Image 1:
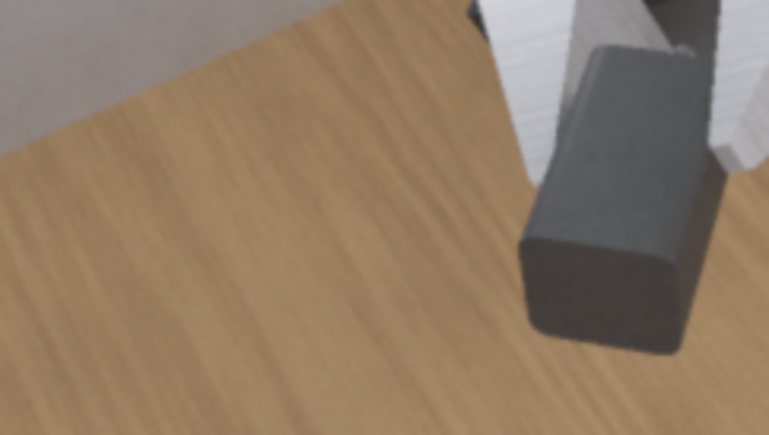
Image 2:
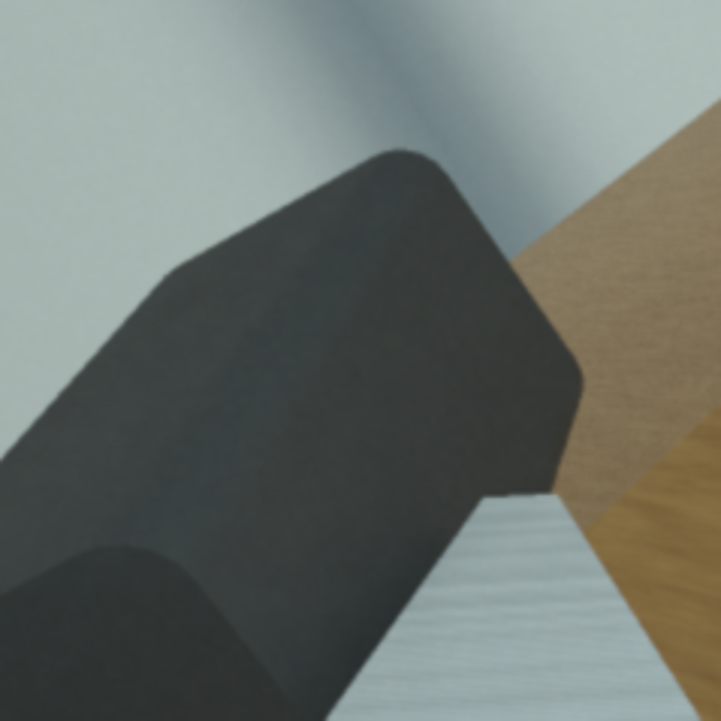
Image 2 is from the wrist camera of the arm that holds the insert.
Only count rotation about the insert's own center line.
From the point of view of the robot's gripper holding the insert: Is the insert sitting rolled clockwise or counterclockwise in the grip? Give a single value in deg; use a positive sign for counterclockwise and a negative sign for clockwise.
27
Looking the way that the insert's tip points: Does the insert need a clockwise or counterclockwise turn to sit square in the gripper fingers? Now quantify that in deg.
27° clockwise
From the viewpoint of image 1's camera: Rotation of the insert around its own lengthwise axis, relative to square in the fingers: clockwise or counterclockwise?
clockwise
